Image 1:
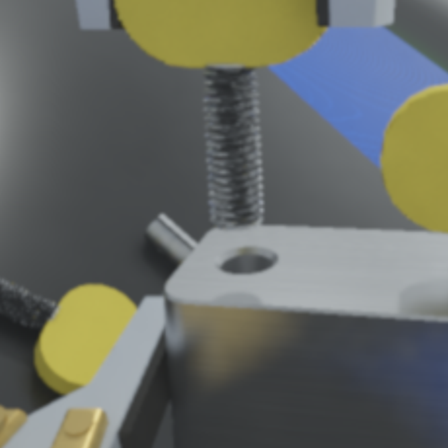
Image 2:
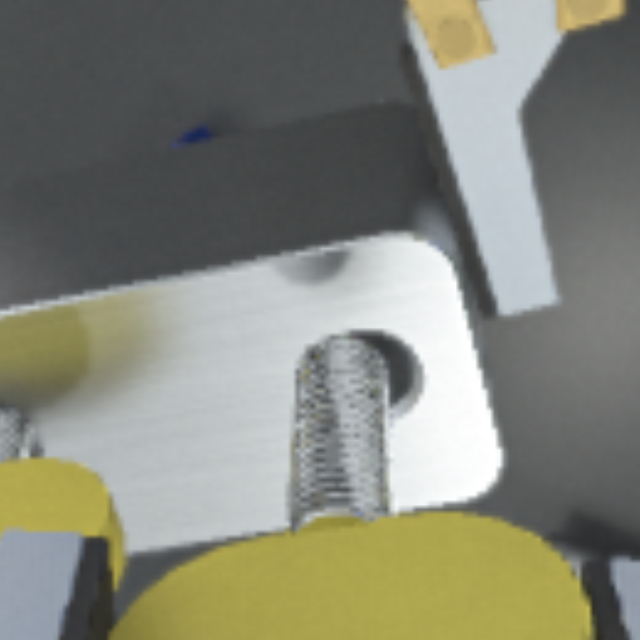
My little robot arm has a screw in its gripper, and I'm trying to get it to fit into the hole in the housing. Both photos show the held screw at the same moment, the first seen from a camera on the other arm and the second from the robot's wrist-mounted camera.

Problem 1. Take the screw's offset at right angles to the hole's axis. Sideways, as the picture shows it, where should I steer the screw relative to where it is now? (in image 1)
Further right
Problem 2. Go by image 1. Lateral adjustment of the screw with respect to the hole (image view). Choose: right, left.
Right
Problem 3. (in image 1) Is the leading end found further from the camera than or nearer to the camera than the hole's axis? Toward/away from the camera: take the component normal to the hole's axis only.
nearer
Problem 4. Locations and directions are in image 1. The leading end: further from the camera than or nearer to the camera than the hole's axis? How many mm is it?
8.6 mm nearer
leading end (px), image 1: (237, 221)
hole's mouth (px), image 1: (246, 259)
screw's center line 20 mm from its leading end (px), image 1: (231, 116)
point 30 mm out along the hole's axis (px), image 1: (240, 116)
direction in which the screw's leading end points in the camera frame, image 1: [0.03, 0.99, 0.17]
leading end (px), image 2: (341, 372)
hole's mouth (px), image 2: (367, 378)
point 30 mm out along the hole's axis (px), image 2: (373, 549)
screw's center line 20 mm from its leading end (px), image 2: (341, 486)
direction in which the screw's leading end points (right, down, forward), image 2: [0.13, -0.33, 0.94]
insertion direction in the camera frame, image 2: [0.12, -0.34, 0.93]
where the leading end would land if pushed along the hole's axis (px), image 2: (341, 315)
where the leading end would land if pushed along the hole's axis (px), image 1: (239, 280)
